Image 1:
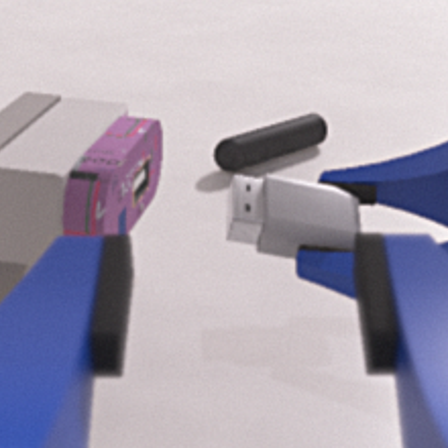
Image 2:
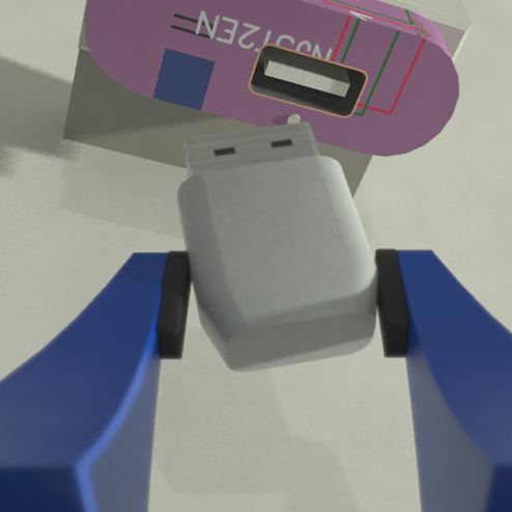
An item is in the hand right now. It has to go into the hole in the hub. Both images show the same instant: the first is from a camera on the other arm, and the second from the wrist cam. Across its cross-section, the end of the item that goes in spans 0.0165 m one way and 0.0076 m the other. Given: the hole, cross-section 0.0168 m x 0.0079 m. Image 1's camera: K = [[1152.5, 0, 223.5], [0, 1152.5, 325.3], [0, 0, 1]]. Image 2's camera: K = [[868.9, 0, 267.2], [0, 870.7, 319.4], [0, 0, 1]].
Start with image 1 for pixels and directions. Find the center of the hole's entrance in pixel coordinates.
(141, 181)

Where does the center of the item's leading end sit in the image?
(229, 207)

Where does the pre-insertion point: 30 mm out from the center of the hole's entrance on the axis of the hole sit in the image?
(262, 195)

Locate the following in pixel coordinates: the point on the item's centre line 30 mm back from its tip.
(352, 230)

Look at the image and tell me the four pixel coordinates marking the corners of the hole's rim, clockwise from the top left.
(149, 156), (148, 186), (132, 208), (133, 177)

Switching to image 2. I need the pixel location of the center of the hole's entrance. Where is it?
(307, 81)

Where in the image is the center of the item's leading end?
(248, 149)

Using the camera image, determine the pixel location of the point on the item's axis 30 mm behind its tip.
(299, 339)

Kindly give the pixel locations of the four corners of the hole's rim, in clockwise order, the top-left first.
(263, 43), (368, 73), (349, 117), (248, 90)

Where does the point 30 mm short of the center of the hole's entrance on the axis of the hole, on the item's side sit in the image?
(325, 194)

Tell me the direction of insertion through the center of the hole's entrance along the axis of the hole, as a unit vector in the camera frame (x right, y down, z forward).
[-0.04, -0.68, 0.73]

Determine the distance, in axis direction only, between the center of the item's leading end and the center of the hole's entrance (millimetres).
23.8 mm

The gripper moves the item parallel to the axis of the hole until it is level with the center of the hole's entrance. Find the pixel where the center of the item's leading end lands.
(244, 65)

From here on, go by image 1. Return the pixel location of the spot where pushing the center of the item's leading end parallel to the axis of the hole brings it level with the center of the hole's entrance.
(131, 196)

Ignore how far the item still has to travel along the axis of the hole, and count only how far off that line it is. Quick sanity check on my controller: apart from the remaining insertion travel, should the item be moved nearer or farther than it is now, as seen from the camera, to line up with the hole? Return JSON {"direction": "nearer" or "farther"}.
{"direction": "farther"}

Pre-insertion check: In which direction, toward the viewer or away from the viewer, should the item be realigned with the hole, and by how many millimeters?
Away from the viewer, 9.5 mm

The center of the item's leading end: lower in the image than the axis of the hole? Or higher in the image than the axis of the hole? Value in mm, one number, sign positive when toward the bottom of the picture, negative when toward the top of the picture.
3.6

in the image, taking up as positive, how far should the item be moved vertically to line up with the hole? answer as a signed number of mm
+3.6 mm

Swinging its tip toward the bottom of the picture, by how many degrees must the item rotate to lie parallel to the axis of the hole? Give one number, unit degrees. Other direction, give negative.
4

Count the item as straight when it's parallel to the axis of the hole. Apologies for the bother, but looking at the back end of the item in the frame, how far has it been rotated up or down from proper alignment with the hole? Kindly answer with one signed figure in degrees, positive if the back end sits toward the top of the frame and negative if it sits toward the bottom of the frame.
-4°

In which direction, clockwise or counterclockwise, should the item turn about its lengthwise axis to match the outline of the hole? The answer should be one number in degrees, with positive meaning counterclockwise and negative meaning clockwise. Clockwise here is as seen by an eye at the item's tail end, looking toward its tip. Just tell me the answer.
-19

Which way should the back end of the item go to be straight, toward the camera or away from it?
Toward the camera, by 16°.

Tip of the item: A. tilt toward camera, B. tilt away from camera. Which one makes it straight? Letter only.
B

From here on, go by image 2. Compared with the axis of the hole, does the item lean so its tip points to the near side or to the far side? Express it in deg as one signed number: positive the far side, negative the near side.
-14
